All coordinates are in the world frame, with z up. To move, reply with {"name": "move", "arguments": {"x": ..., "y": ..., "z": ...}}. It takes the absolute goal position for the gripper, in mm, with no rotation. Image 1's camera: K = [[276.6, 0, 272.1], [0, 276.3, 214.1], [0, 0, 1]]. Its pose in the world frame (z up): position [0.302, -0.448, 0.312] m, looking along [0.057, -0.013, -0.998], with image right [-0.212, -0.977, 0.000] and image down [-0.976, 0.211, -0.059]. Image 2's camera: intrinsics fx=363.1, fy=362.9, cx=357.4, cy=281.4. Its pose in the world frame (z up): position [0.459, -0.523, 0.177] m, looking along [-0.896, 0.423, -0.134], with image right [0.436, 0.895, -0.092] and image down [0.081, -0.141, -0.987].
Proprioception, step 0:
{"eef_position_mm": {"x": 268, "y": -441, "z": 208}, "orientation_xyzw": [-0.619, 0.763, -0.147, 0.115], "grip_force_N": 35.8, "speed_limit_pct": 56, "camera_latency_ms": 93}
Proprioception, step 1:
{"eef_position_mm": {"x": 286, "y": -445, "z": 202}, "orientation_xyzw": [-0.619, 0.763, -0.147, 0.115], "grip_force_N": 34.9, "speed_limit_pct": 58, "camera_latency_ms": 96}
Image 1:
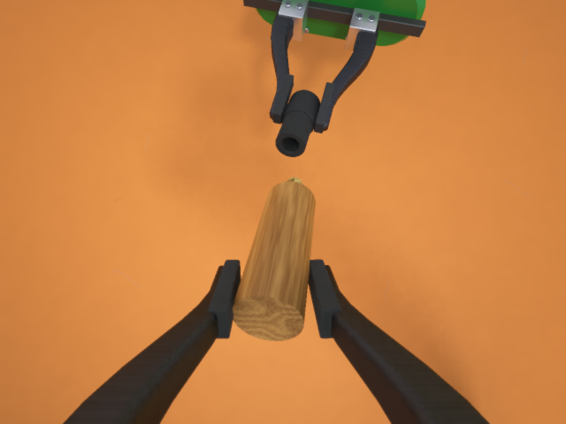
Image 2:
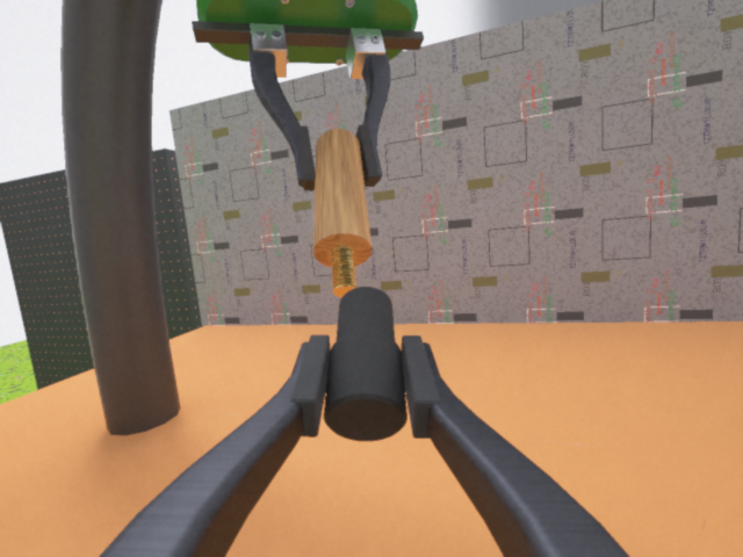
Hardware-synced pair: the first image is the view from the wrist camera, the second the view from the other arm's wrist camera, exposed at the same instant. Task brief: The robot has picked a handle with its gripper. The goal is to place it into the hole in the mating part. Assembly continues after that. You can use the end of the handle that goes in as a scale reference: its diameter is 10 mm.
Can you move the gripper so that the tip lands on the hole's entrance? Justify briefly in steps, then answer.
Now at {"x": 286, "y": -445, "z": 202}
Move by {"x": 23, "y": -3, "z": -2}
x: 286 + 23 = 309
y: -445 - 3 = -448
z: 202 - 2 = 200
Answer: {"name": "move", "arguments": {"x": 309, "y": -448, "z": 200}}
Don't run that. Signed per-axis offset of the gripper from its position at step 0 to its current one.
{"x": 18, "y": -4, "z": -6}
